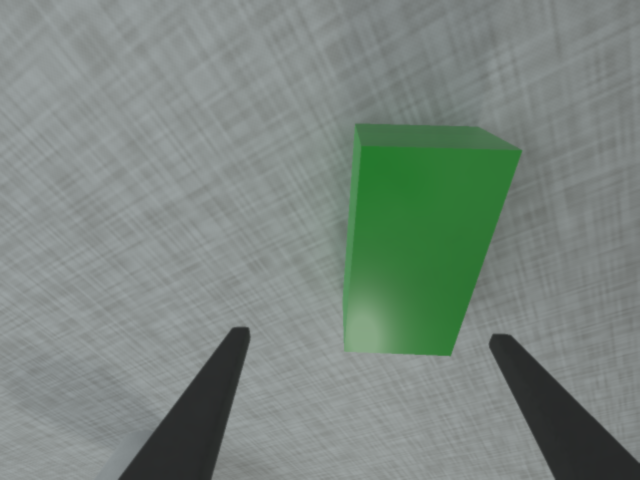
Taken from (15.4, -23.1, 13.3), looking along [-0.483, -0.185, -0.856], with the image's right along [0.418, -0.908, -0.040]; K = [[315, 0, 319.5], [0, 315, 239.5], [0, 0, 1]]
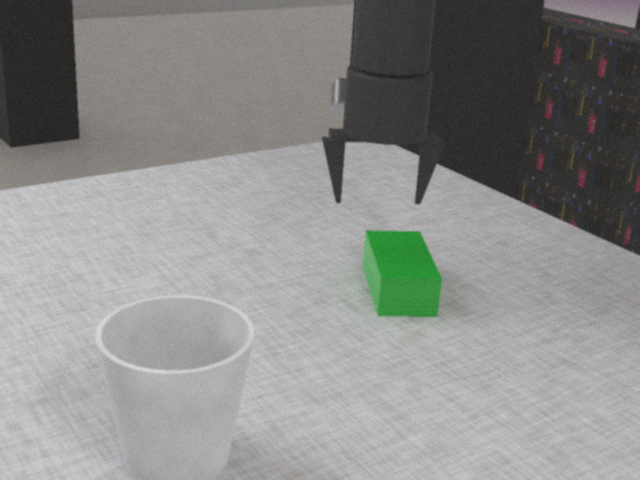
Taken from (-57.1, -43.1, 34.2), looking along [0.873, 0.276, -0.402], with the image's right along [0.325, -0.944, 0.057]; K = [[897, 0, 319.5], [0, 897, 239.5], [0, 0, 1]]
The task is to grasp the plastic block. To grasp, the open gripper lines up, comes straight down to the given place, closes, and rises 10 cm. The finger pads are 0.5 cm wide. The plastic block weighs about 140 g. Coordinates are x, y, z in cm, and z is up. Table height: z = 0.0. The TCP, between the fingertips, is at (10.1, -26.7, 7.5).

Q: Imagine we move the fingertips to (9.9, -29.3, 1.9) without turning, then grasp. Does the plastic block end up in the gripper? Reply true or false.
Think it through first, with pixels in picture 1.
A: Open fingertips: (336, 255) and (481, 257)
Their height above the table: 1.9 cm
Way in: clear.
The fingers overlap it by 1.6 cm from their tips.
Width at the pads: 4.8 cm
Once gripped, the pads press on it head-on.
Weight: about 140 g
Center of mass: (406, 247), 0.4 cm horizontally from the middle of where it's gripped
The pads can hold that.
Answer: true

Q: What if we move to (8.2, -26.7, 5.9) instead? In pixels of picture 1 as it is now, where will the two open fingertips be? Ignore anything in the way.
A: (244, 329) and (430, 333)

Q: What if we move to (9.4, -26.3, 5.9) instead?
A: (244, 301) and (442, 306)

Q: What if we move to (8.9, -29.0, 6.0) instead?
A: (315, 341) and (503, 347)

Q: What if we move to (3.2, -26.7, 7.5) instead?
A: (192, 448) and (361, 455)
